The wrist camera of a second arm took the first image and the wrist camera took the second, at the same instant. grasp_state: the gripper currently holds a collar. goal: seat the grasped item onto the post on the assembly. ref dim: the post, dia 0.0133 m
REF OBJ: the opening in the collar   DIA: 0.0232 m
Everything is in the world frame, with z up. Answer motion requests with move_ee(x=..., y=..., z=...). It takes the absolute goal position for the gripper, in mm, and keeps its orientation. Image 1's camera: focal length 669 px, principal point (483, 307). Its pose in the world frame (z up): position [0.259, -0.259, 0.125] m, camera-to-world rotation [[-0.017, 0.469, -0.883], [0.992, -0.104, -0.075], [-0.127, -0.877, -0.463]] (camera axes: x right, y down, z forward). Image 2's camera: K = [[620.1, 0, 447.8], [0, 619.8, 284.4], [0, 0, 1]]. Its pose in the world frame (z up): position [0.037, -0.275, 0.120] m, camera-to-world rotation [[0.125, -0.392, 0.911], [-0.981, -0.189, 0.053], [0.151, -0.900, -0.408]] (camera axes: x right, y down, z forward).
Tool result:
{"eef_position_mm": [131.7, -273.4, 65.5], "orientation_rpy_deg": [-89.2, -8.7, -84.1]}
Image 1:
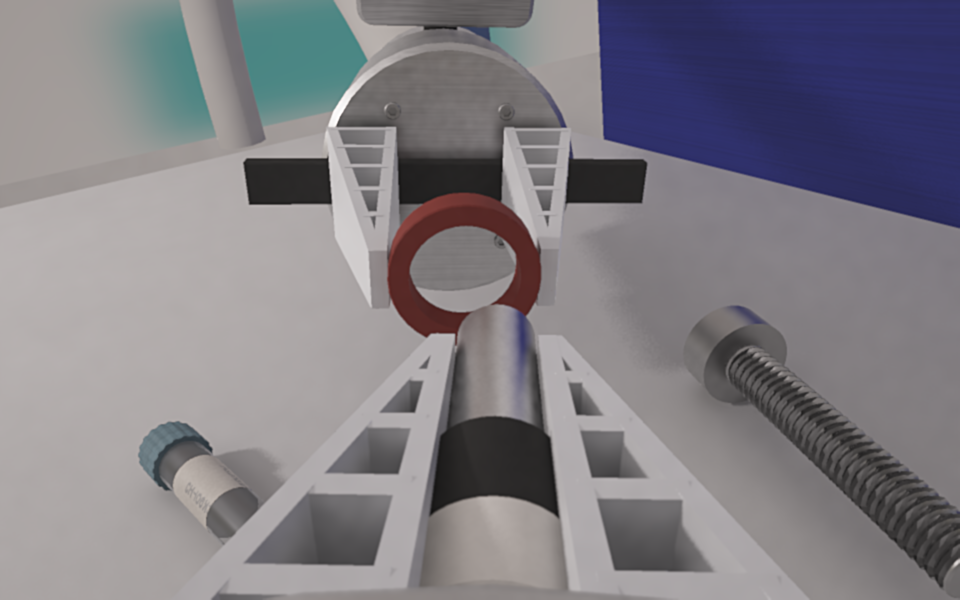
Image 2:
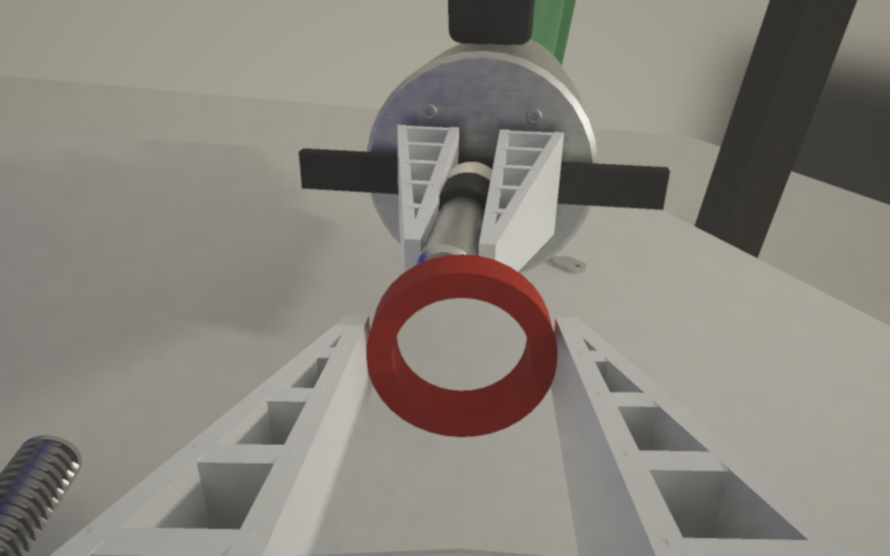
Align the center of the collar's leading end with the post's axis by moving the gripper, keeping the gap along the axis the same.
move_ee(x=131.7, y=-266.9, z=64.7)
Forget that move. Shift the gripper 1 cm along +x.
move_ee(x=141.7, y=-273.4, z=65.5)
